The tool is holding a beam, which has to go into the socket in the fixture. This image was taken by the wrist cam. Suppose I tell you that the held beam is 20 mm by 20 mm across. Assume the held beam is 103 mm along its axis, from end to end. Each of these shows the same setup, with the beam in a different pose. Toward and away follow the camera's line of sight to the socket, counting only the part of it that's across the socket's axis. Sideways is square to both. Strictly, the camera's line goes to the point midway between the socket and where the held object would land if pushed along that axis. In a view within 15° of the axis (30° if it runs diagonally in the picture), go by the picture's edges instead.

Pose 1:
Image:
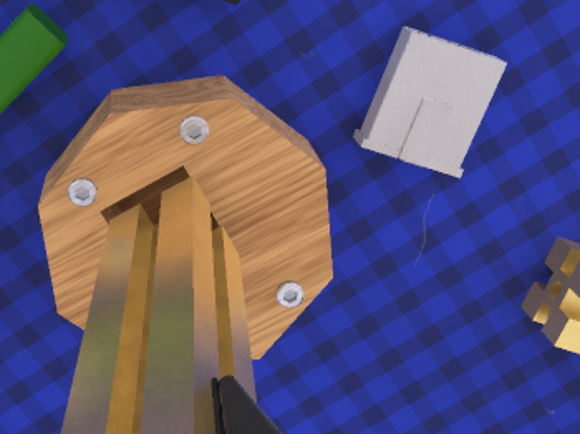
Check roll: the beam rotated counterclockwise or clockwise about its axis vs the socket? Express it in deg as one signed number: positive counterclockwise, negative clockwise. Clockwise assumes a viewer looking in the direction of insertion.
0
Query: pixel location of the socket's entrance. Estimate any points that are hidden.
[165, 227]
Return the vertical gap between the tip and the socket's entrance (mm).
3 mm

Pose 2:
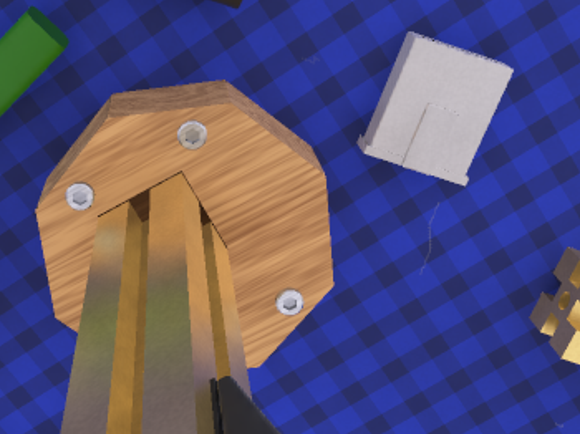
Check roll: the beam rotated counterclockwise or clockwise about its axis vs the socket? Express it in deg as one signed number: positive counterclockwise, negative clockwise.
0
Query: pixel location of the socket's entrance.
[163, 232]
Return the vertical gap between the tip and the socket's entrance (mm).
1 mm

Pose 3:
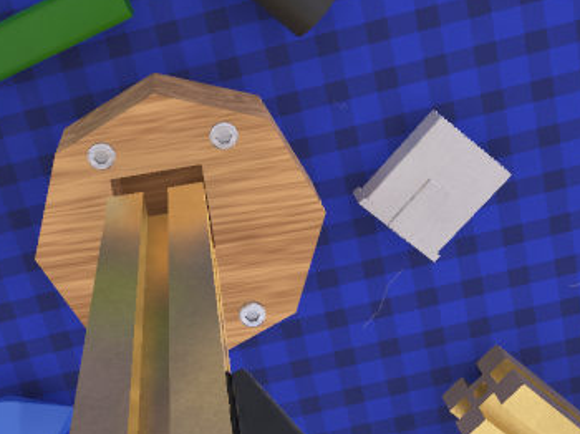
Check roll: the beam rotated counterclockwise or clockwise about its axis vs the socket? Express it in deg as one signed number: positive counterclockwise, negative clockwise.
0
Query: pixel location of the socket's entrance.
[163, 214]
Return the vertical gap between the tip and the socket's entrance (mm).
11 mm

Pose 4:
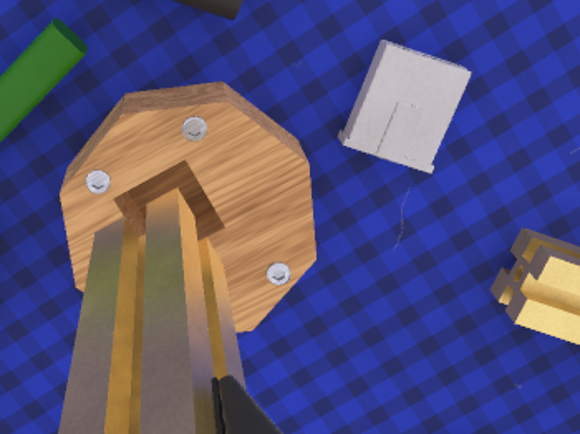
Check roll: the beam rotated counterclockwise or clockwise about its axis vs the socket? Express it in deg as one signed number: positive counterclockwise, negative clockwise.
0
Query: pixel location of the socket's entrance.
[169, 213]
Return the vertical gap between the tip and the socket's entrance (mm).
33 mm

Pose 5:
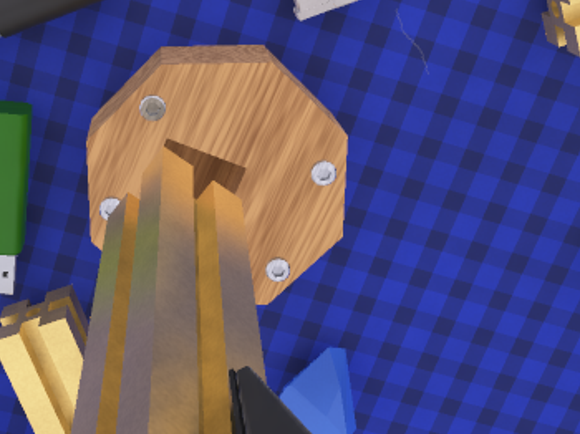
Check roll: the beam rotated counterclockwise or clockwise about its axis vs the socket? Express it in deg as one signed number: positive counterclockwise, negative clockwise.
-14
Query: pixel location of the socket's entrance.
[190, 191]
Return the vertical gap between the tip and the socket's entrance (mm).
27 mm

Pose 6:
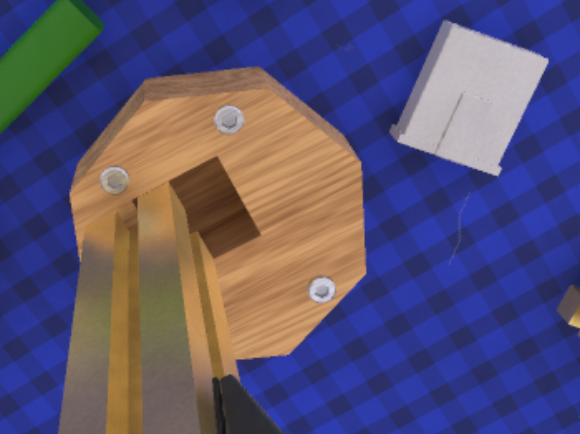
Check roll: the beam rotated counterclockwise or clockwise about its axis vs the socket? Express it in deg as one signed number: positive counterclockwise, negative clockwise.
0
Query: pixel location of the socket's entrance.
[196, 217]
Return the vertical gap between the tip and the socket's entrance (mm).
1 mm

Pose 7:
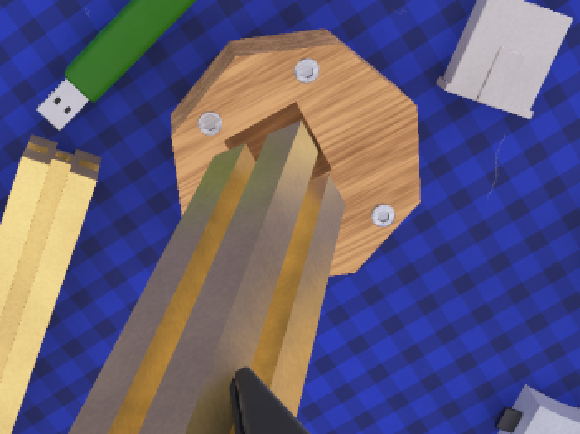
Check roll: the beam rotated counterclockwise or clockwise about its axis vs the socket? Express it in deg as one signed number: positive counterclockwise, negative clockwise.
-1
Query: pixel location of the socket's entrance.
[278, 155]
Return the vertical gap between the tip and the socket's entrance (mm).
46 mm

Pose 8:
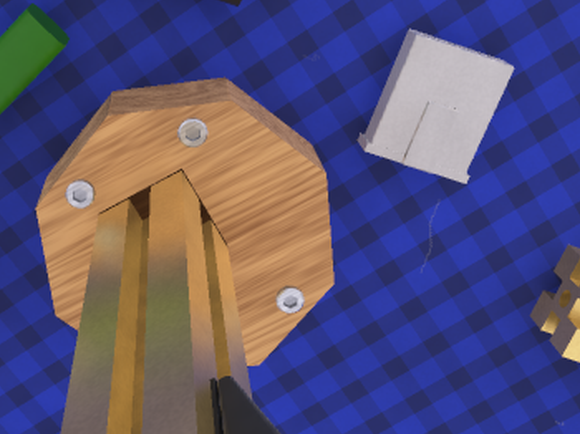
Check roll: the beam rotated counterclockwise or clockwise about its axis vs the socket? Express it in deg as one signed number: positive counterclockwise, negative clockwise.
0
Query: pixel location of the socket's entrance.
[163, 230]
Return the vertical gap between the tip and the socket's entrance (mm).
1 mm
